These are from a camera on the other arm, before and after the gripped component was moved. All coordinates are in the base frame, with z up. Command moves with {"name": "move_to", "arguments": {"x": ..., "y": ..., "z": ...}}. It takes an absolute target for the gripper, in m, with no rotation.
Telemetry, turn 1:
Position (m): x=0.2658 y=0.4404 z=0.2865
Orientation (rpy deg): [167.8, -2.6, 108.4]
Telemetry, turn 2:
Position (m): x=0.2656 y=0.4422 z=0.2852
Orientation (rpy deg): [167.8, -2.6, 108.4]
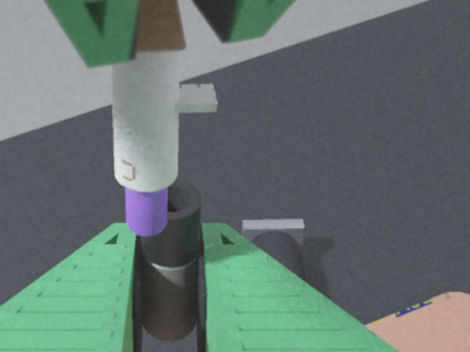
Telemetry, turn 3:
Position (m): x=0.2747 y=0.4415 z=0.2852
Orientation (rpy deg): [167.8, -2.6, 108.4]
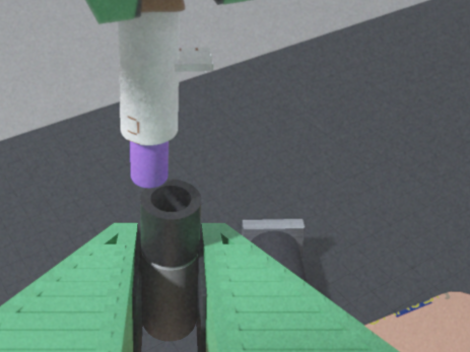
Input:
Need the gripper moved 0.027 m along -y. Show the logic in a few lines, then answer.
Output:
Now at x=0.2747 y=0.4415 z=0.2852
Move by x=0.0000 y=-0.0270 z=0.0000
x: 0.2747 + 0.0000 = 0.2747
y: 0.4415 - 0.0270 = 0.4145
z: 0.2852 + 0.0000 = 0.2852
=> {"name": "move_to", "arguments": {"x": 0.2747, "y": 0.4145, "z": 0.2852}}
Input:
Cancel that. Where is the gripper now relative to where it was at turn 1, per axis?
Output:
x=0.0089 y=0.0011 z=-0.0013
